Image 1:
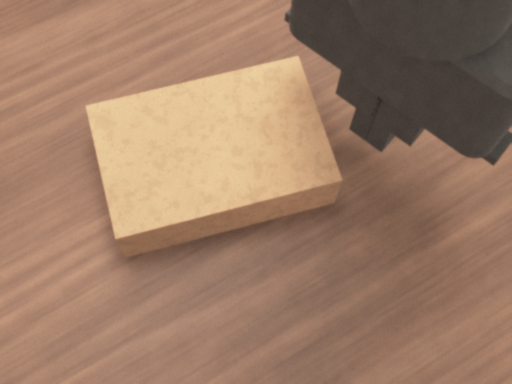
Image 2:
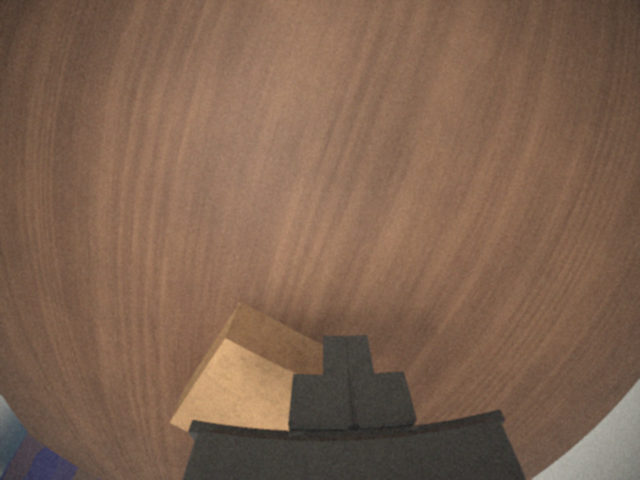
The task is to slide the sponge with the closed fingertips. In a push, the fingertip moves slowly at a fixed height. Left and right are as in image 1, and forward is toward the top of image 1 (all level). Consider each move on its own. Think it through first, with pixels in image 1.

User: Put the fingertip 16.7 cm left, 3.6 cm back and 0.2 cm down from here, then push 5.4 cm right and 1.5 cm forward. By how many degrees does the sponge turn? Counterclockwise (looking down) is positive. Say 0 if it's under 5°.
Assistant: Center of mass: (213, 155)
Path: (13, 200) to (133, 170)
Looking along the push, its line passes 0.1 cm right of the center of mass.
That leaves almost no lever to turn it.
Answer: 0

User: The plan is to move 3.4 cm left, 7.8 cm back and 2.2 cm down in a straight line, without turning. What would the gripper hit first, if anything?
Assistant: Path of the gripper's tip: (373, 131) to (302, 301)
Height above the table: 2.4 cm to 0.2 cm
After 1.6 cm, a finger hits the sponge at (331, 150).
Answer: The sponge
